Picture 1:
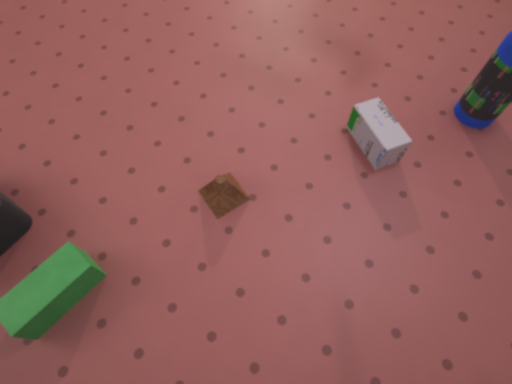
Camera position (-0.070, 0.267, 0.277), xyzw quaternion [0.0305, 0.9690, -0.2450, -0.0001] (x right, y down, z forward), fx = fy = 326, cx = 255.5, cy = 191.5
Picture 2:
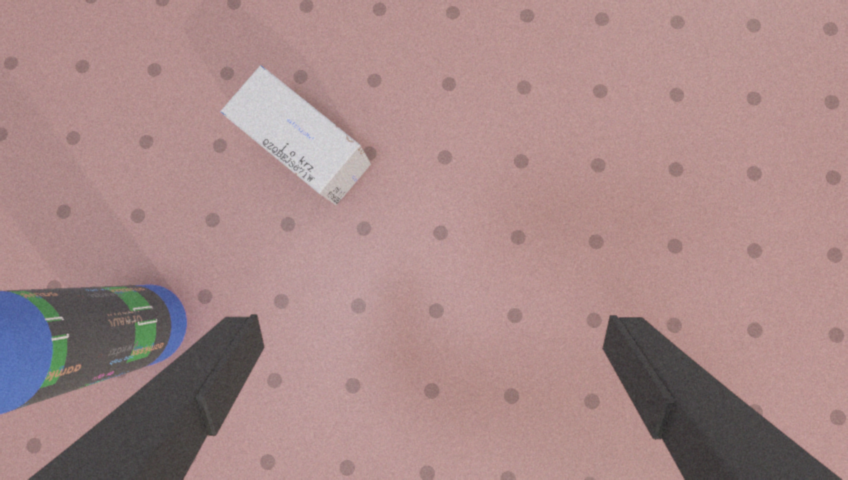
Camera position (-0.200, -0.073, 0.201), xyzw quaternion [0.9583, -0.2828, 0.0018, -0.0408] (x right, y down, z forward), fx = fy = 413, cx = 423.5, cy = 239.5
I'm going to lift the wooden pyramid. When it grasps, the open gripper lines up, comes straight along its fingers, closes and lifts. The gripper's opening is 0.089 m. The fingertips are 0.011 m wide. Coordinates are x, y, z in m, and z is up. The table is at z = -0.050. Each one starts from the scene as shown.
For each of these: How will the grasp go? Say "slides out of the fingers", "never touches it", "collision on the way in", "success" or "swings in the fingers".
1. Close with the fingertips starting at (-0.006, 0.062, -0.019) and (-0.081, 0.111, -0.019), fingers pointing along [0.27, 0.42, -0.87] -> slides out of the fingers
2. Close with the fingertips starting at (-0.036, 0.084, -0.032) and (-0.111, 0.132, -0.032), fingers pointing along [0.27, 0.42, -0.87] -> collision on the way in
